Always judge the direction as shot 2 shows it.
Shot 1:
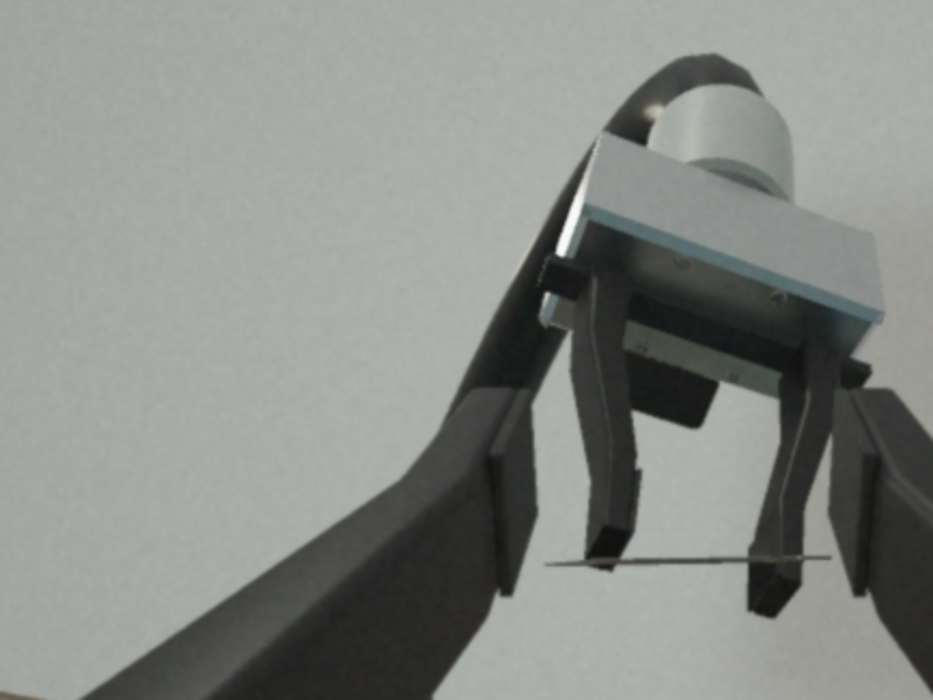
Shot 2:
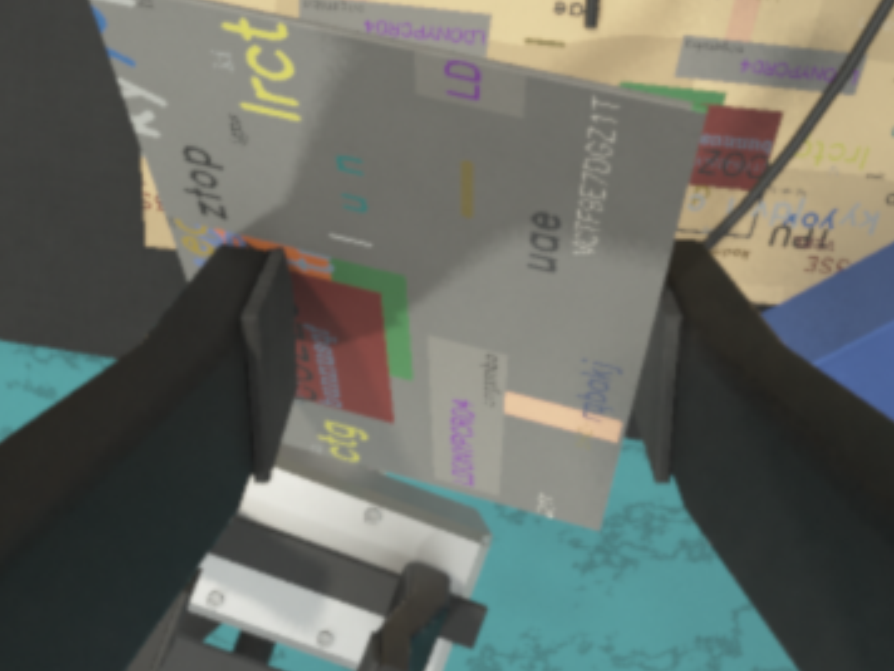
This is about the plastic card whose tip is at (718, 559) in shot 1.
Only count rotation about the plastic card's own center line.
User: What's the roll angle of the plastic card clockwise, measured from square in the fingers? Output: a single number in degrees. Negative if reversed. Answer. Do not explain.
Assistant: 17
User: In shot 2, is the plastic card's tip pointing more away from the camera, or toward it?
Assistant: Away
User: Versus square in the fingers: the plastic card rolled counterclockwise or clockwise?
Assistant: Clockwise
